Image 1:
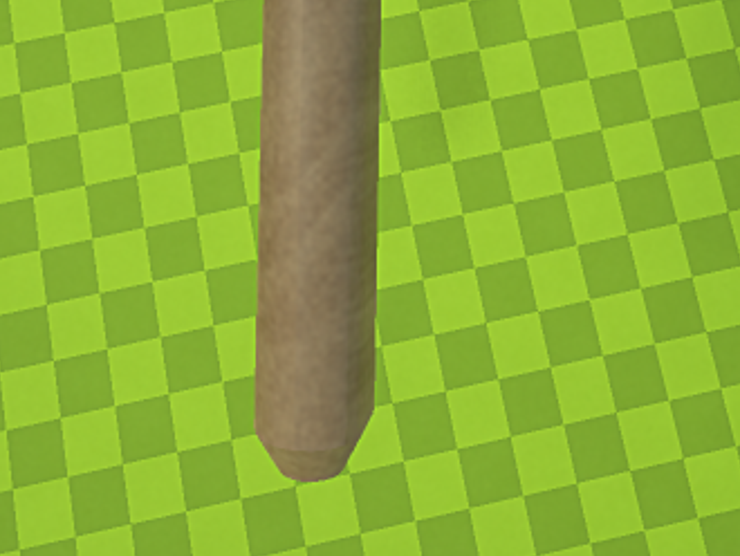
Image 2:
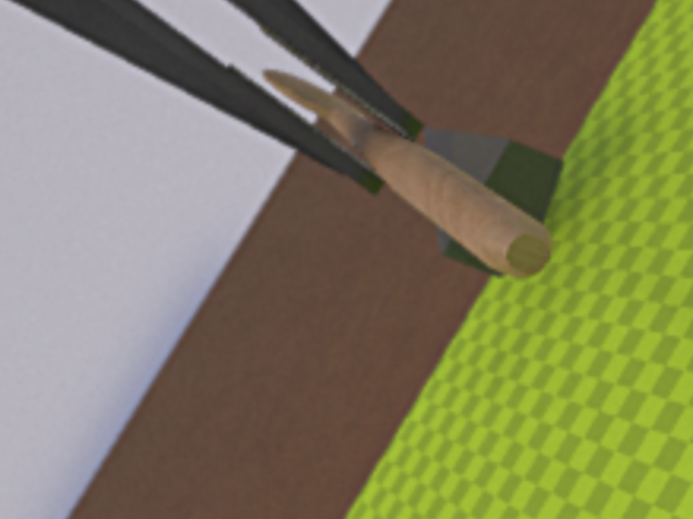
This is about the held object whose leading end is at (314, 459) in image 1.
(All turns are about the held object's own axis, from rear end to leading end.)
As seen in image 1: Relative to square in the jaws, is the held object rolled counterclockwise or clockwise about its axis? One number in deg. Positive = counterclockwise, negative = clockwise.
-12
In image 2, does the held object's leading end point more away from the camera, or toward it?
Toward
